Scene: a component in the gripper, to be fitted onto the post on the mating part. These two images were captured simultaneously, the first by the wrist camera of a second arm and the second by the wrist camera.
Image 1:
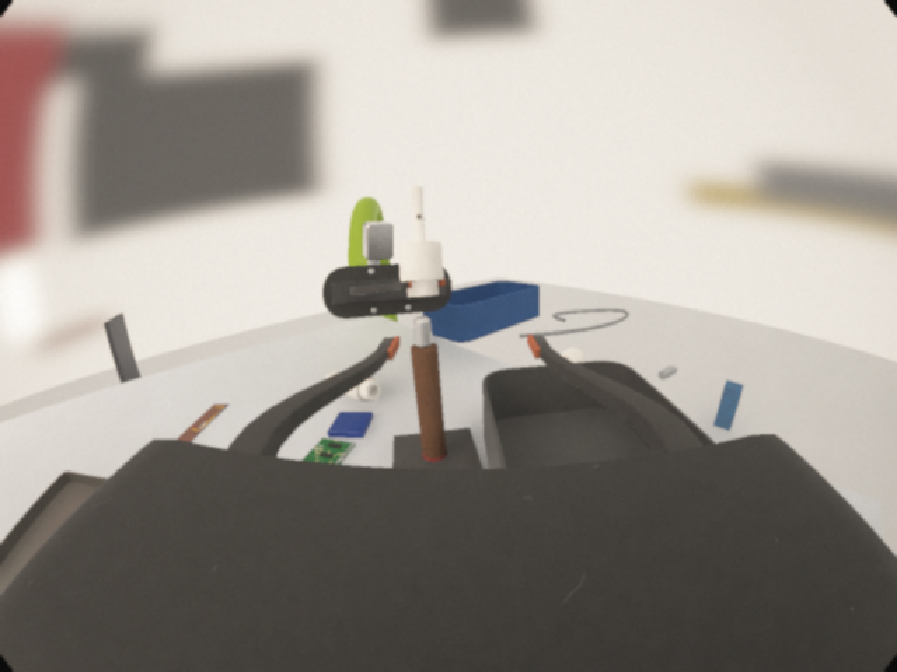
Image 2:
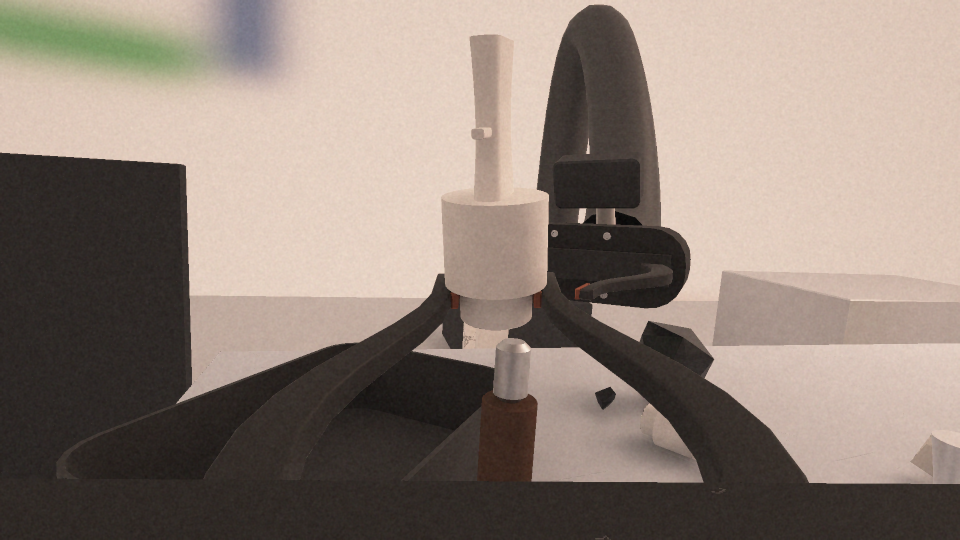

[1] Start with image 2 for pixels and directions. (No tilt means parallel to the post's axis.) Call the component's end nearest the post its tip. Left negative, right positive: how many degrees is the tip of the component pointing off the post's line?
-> 4°

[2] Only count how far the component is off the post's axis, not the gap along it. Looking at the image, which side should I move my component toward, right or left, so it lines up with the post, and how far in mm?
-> Right, 5.9 mm

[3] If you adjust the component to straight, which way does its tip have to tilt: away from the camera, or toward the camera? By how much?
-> Toward the camera, 10 degrees

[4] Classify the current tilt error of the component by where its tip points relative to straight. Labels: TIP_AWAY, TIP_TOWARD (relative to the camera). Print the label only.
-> TIP_AWAY

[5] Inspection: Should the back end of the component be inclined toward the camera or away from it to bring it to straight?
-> The back end should be inclined 10° away from the camera.

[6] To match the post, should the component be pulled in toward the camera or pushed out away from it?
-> Pushed out
